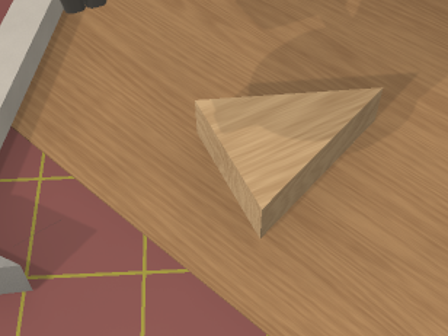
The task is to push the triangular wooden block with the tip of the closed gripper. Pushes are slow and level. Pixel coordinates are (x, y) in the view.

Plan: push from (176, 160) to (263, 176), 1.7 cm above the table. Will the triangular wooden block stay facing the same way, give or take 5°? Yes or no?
No
